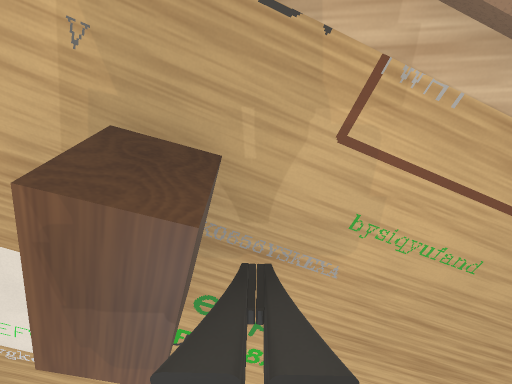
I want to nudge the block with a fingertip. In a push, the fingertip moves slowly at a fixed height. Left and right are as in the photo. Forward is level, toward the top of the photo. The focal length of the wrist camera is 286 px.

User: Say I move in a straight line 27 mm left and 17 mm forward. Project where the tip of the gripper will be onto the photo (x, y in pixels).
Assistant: [167, 227]

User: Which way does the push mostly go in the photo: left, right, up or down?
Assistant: left

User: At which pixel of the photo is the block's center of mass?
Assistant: [134, 255]

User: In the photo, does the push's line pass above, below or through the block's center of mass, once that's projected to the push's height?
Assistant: Above it

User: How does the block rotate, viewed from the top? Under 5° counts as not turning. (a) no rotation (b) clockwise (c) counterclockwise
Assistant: c
